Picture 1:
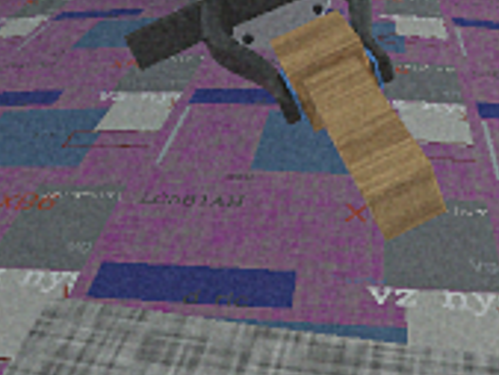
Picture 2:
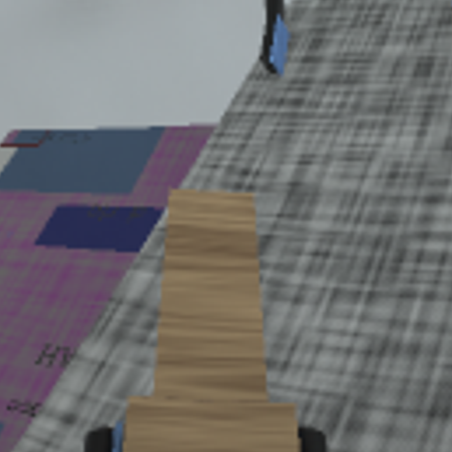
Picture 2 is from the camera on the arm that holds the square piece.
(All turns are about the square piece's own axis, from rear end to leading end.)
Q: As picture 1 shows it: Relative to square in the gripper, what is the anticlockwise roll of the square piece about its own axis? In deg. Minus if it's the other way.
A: 4

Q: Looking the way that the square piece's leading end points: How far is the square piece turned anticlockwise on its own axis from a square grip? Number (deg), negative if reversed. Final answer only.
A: -4
